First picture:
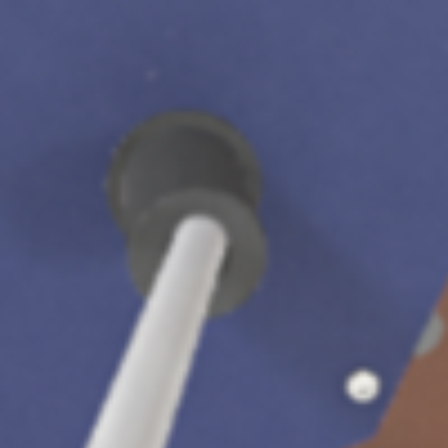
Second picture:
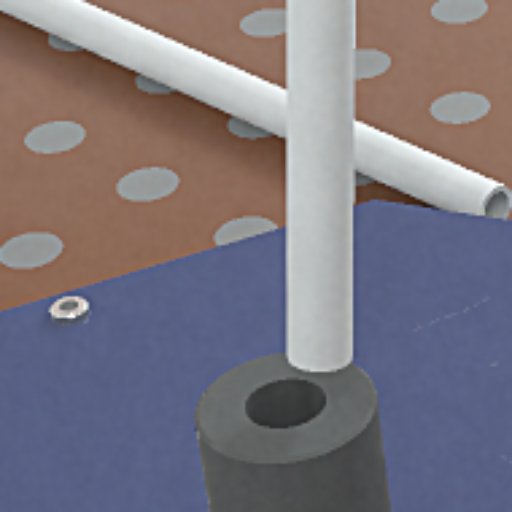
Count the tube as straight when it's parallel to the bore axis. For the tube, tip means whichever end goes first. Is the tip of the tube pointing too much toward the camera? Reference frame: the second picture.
Yes
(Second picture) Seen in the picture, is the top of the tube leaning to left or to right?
right
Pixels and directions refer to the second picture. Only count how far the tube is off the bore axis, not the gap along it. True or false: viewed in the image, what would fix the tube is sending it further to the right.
False
